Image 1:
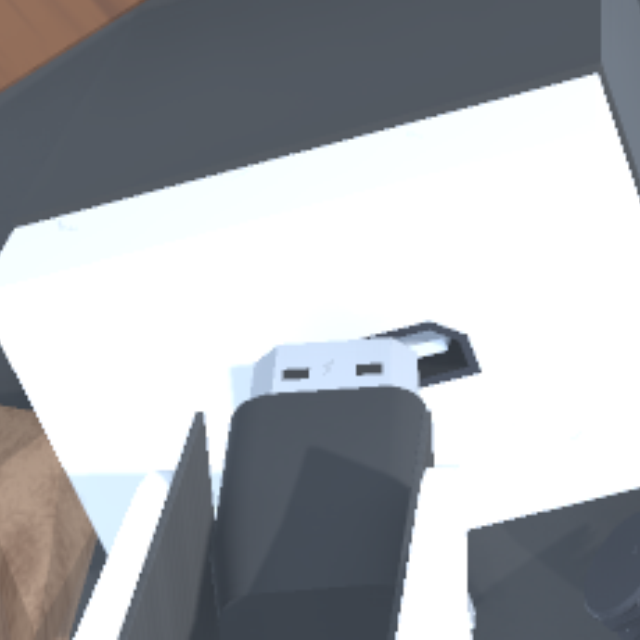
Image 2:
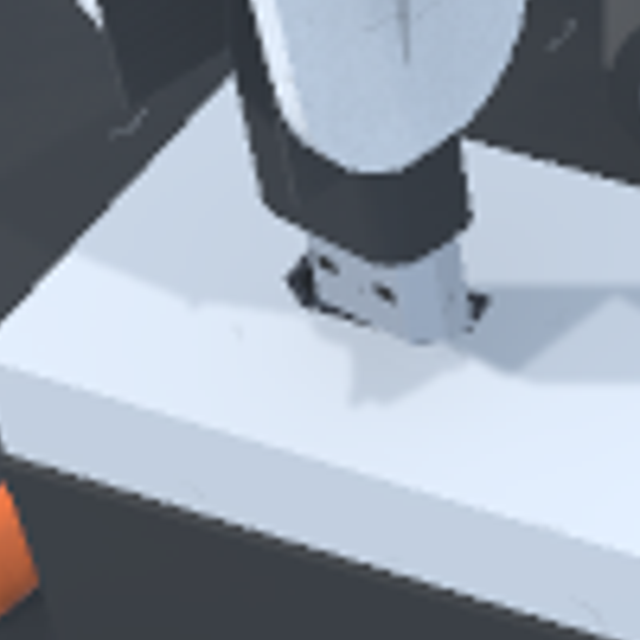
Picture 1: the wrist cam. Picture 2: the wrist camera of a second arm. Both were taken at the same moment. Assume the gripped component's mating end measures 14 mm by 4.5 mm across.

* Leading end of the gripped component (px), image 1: (336, 359)
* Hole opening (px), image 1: (385, 364)
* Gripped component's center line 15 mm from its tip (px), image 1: (327, 483)
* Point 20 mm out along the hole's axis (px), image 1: (355, 520)
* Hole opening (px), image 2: (382, 297)
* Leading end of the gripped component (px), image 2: (386, 309)
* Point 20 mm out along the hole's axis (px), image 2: (346, 98)
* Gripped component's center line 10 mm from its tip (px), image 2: (365, 202)
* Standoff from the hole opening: 3 mm
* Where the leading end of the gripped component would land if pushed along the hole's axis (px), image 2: (391, 337)
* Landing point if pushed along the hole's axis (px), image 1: (341, 339)
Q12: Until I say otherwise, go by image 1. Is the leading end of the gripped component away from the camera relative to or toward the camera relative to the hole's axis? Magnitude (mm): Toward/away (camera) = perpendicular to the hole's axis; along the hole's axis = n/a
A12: 2 mm toward
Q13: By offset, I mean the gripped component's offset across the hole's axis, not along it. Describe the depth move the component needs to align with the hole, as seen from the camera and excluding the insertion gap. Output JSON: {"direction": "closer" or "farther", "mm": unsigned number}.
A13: {"direction": "farther", "mm": 2}
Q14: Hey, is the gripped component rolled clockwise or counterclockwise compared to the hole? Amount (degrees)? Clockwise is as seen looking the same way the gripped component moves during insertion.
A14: 16° clockwise
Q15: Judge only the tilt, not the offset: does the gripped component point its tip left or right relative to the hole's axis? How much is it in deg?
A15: 6° left
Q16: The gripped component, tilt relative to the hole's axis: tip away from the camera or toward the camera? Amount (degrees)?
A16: 2° toward
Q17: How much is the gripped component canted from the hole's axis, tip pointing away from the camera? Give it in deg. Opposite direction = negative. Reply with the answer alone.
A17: -2
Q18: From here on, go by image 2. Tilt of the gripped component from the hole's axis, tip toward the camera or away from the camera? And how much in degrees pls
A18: 6° toward
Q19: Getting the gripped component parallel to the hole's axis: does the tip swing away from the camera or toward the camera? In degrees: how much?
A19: 6° away
